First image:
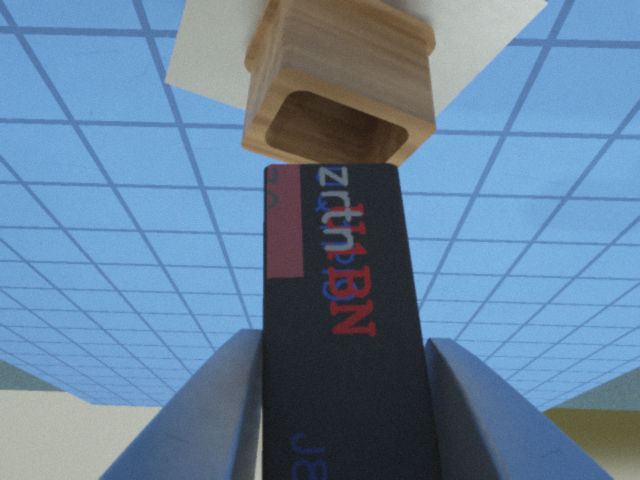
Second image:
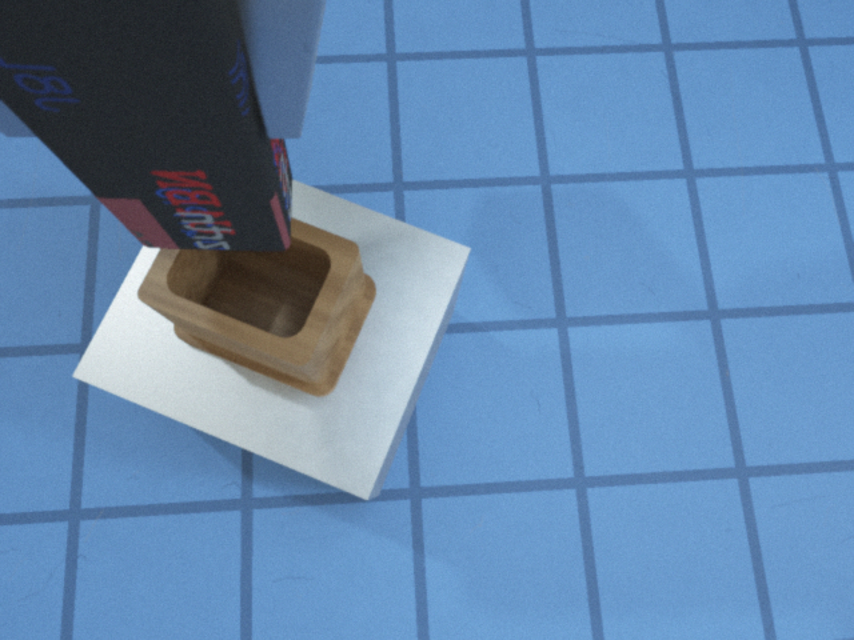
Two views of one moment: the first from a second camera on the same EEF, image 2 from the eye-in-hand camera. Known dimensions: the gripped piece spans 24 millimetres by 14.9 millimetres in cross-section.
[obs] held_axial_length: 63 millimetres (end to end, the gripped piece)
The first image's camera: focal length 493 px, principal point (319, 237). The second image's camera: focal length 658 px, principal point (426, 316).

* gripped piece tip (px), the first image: (328, 184)
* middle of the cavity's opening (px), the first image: (335, 137)
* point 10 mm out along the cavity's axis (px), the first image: (335, 175)
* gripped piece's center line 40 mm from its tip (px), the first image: (343, 406)
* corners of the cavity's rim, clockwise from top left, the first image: (293, 85), (415, 131), (369, 179), (259, 143)
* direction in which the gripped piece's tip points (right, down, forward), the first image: [-0.05, -0.89, 0.46]
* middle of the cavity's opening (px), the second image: (249, 271)
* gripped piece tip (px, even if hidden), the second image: (219, 208)
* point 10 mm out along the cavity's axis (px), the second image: (236, 253)
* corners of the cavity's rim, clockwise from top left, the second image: (205, 202), (337, 254), (295, 343), (159, 288)
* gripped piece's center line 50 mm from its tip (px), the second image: (113, 10)
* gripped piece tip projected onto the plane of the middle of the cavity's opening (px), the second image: (242, 243)
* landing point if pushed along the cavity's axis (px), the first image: (330, 119)

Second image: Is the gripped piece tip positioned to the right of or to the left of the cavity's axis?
left

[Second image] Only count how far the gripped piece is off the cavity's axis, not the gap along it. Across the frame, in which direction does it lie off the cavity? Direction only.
left

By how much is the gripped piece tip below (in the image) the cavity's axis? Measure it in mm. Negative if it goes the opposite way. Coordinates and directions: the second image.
-6

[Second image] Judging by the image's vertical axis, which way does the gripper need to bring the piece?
Down

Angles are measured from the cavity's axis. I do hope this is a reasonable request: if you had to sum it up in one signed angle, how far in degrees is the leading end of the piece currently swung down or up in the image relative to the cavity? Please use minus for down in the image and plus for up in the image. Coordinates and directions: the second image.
+2.0°

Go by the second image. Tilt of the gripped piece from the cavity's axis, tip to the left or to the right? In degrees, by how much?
left, 4.6 degrees

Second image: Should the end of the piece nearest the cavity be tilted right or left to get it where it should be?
right

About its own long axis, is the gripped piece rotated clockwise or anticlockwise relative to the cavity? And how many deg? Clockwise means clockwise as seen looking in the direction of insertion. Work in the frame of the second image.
anticlockwise, 22.6 degrees
